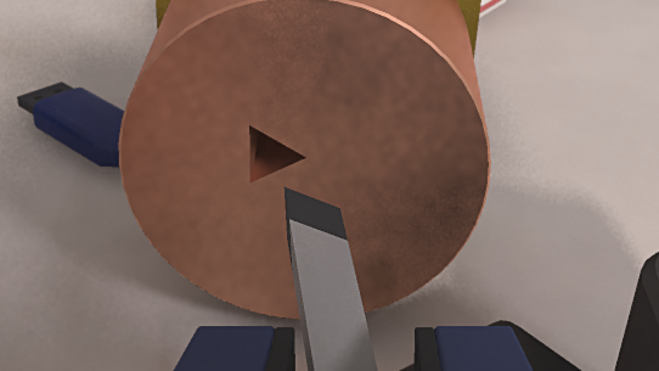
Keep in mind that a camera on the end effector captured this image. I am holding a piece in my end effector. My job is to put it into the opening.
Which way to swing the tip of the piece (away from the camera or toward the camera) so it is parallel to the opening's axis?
Away
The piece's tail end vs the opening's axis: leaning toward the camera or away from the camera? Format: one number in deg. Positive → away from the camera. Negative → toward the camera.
2.5
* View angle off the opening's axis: 29.5 degrees
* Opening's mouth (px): (268, 155)
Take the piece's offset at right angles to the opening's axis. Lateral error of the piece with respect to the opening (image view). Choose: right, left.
Right
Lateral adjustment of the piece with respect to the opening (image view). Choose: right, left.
Left
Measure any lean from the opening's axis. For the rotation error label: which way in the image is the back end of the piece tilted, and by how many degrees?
Right, 9.6°
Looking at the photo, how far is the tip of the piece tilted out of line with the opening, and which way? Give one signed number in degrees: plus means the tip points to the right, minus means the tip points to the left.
-9.6°
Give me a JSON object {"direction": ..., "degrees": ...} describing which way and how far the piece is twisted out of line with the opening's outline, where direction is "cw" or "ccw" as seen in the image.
{"direction": "ccw", "degrees": 3.4}
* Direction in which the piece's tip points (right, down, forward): [-0.15, -0.64, 0.76]
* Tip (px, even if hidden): (303, 209)
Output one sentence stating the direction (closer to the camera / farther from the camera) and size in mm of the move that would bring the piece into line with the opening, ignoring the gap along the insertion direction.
Move it 6 mm farther from the camera.
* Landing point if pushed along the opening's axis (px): (311, 130)
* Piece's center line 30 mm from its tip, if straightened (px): (291, 331)
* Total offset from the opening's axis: 9 mm
